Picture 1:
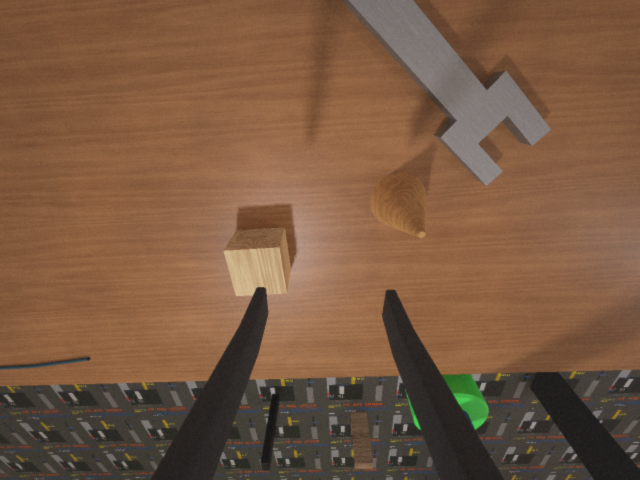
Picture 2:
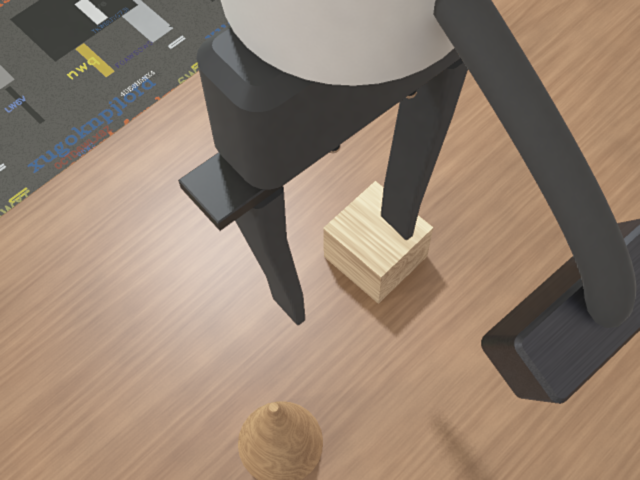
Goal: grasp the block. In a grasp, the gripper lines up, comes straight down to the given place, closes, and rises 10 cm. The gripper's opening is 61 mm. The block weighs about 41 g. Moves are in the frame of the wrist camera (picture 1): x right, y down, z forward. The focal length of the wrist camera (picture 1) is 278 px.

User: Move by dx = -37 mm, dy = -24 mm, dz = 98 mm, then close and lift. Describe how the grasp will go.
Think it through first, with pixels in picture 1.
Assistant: Open fingertips: (246, 250) and (316, 251)
Their height above the table: 9 mm
Way in: a finger hits the block at (240, 274).
Answer: A finger hits the block on the way in.

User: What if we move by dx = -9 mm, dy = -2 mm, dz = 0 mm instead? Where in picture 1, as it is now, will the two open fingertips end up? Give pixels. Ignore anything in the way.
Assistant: (251, 297) and (367, 299)

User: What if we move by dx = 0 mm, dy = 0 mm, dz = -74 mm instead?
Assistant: (213, 364) and (448, 368)

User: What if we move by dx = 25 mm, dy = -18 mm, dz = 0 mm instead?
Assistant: (314, 267) and (430, 270)

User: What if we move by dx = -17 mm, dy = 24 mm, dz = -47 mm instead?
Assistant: (194, 399) and (365, 402)
